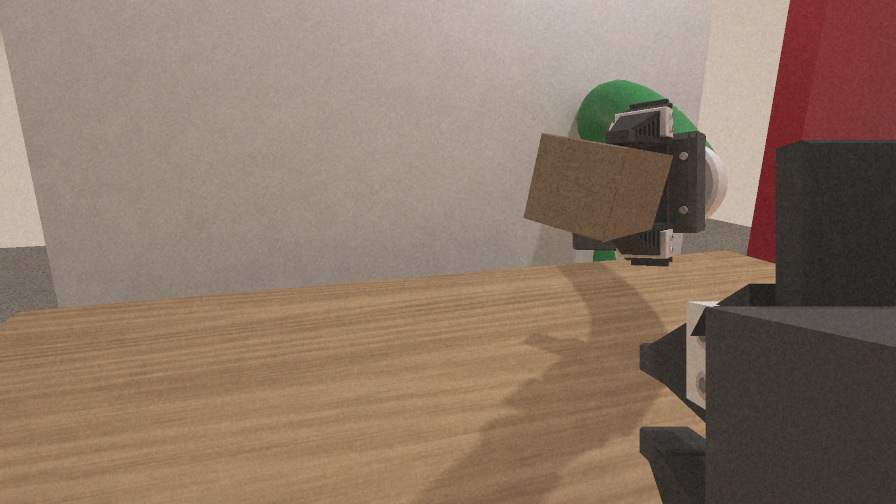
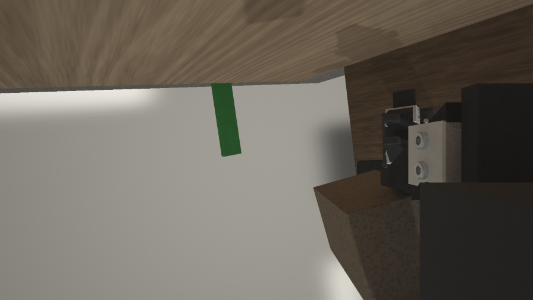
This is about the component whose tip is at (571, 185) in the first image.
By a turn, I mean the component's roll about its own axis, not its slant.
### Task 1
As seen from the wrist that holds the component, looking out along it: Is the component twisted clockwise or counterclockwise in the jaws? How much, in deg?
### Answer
Counterclockwise, 15.8 degrees
